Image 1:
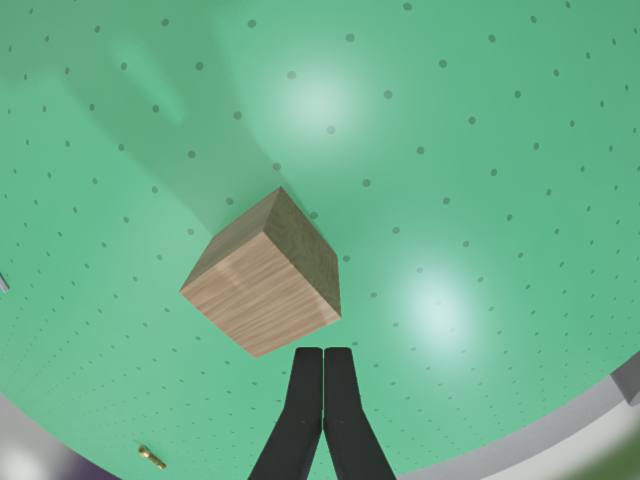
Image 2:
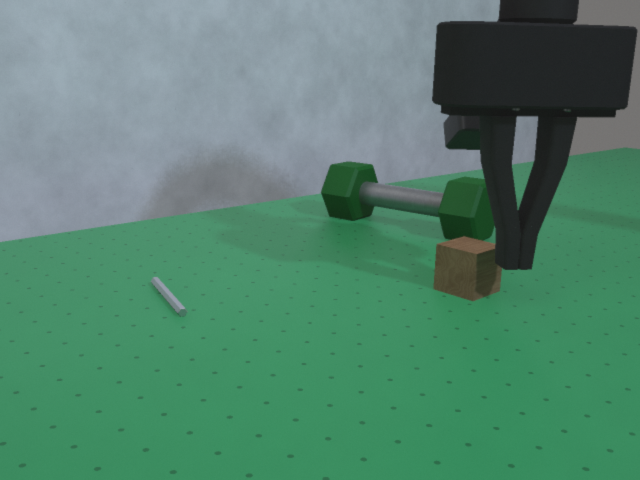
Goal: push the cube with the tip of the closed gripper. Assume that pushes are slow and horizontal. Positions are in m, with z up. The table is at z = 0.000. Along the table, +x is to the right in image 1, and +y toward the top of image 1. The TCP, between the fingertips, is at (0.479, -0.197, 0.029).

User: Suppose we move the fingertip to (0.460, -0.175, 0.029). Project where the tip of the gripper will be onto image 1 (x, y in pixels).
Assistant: (266, 320)

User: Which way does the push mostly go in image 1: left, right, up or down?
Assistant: left

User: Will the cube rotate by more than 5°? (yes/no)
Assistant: yes

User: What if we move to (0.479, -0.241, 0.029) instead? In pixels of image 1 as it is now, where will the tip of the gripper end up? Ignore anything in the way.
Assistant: (322, 418)

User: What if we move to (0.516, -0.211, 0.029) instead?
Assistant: (413, 381)
